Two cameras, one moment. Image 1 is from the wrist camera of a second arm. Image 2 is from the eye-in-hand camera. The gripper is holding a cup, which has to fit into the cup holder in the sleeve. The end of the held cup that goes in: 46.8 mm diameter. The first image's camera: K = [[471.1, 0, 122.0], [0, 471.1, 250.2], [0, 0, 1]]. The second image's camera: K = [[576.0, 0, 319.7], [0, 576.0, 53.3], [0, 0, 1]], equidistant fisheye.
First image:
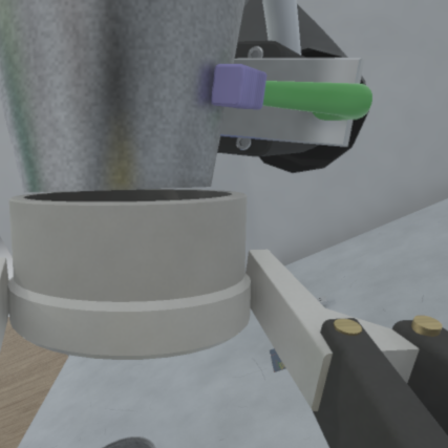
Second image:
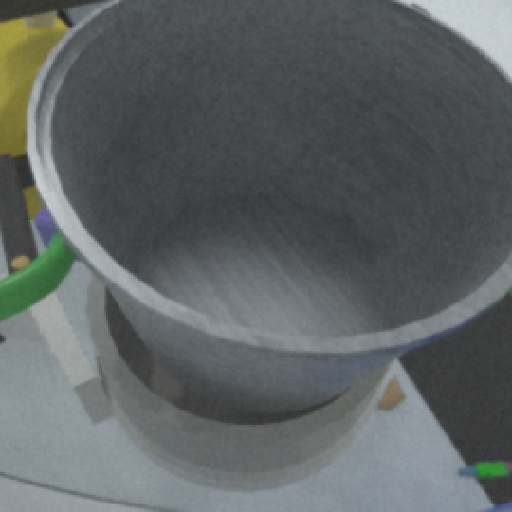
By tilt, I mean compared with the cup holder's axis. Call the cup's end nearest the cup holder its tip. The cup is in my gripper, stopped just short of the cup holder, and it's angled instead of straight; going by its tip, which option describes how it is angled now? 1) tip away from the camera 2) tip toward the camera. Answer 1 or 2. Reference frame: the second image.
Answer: 1
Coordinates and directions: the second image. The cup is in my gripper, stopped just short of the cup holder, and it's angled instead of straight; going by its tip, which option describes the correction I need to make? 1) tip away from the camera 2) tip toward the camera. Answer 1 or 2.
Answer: 2
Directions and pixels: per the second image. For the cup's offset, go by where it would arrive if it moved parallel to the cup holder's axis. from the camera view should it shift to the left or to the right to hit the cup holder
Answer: to the left
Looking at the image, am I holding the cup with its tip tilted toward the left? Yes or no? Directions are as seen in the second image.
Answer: Yes
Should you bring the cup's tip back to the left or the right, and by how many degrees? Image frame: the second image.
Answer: The right, 2°
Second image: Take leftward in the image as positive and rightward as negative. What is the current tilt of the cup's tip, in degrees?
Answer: 2°
